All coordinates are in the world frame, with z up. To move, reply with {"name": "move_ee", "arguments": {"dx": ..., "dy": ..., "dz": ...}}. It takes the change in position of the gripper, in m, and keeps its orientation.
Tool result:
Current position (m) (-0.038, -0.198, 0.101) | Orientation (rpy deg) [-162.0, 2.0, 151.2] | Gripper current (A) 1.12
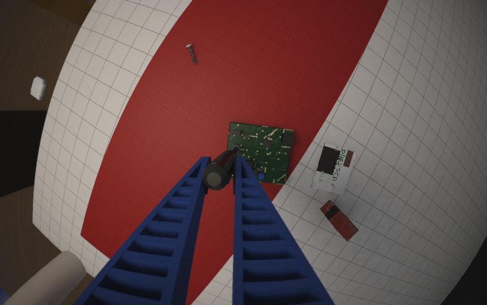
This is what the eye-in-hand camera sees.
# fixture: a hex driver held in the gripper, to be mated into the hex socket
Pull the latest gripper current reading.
1.12 A
